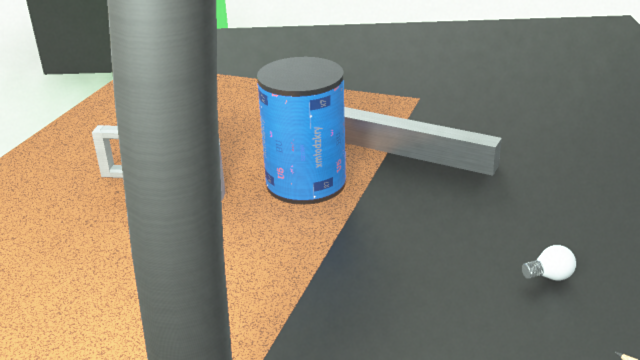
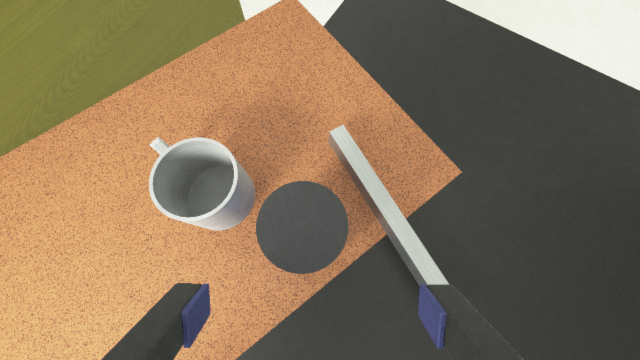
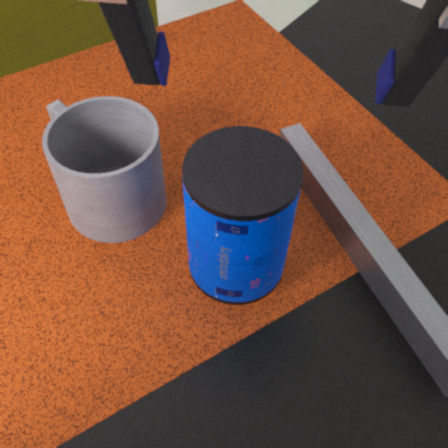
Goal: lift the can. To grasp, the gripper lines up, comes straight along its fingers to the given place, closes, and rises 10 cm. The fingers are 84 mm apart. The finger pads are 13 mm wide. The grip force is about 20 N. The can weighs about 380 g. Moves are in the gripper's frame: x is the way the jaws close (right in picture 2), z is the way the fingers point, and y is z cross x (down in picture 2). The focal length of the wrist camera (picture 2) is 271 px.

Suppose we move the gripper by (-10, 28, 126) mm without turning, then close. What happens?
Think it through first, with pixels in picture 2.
Open fingertips: (256, 245) and (352, 245)
Their height above the table: 83 mm
Way in: clear.
The fingers overlap it by 33 mm from their tips.
Width at the pads: 70 mm
Once gripped, the pads press on it about 15° from head-on.
Weight: about 380 g
Center of mass: (304, 232)
The pads can hold that.
Answer: It's held firmly, and lifts cleanly.
